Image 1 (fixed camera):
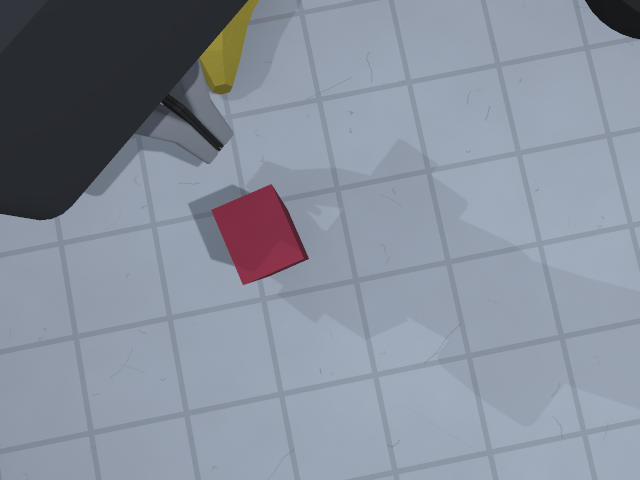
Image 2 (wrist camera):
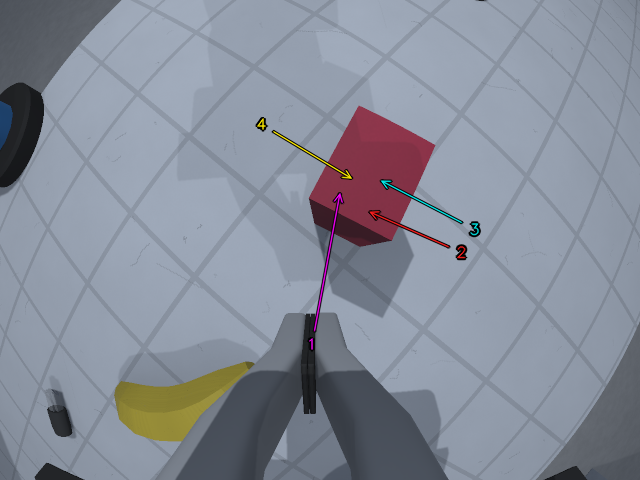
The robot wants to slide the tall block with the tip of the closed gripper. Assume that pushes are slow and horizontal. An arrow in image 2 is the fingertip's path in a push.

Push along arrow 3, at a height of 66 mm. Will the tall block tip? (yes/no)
yes
